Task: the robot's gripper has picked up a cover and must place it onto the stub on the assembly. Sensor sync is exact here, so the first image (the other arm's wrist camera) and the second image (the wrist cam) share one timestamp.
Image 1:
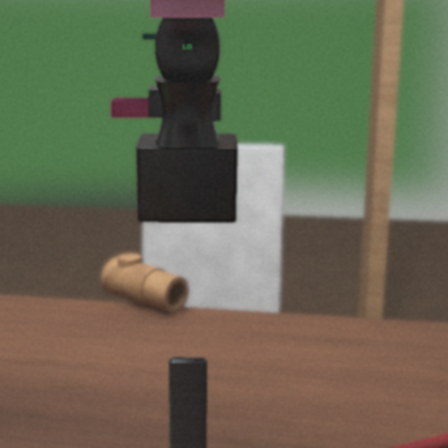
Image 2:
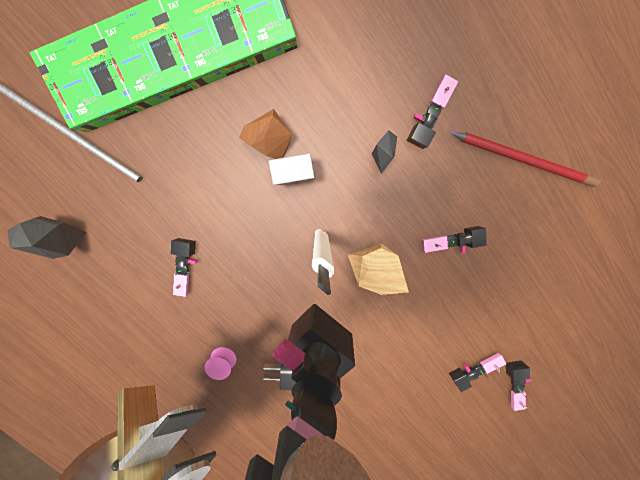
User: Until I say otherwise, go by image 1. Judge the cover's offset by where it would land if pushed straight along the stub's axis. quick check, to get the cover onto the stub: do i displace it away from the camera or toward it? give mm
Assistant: away from the camera, 2 mm

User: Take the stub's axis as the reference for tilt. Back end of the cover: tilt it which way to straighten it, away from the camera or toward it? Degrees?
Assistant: Away from the camera, 6°

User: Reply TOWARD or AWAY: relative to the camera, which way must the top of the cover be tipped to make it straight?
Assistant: AWAY
